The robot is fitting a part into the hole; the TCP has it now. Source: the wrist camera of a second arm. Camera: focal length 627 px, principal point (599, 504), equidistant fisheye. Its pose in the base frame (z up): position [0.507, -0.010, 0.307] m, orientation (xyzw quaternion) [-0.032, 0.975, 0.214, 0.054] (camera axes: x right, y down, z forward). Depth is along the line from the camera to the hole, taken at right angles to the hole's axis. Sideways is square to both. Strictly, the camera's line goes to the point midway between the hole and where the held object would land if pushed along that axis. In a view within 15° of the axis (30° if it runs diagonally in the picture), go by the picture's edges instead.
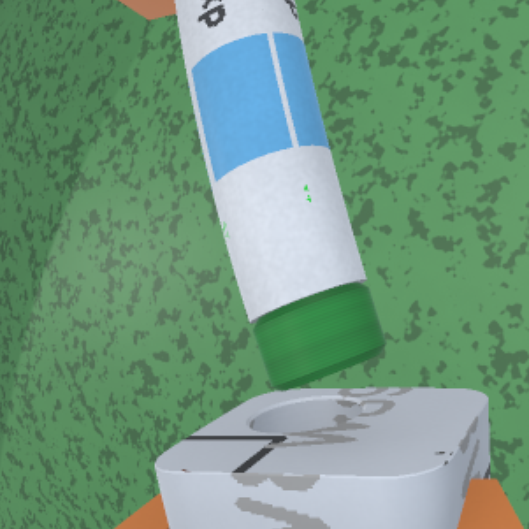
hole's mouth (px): (305, 412)
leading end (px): (331, 371)
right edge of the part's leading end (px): (380, 353)
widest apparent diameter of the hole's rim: 115 px
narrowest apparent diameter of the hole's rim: 31 px
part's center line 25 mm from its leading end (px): (274, 182)
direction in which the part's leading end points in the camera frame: [0.25, 0.89, 0.37]
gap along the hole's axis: 8.3 mm
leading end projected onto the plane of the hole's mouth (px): (337, 435)
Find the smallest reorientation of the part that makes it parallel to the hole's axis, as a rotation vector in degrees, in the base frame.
[-1, 0, -17]
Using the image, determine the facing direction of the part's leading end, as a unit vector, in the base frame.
[-0.29, 0.96, 0.01]
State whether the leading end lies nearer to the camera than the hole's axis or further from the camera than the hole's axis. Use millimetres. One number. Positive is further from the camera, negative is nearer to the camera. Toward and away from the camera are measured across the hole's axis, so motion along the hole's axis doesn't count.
-12.9
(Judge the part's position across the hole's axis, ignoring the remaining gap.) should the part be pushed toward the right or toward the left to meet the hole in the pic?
toward the left
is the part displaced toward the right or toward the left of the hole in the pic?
toward the right
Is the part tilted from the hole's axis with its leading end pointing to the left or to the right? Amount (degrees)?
13.8 deg right
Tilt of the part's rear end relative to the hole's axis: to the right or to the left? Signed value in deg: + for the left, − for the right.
13.8
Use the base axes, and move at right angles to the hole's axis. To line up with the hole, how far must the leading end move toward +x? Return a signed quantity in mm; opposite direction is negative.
10.3
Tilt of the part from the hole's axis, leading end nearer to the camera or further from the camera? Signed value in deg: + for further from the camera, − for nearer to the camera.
-9.9
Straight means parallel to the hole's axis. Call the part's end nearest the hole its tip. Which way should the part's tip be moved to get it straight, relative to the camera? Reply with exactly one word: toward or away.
away
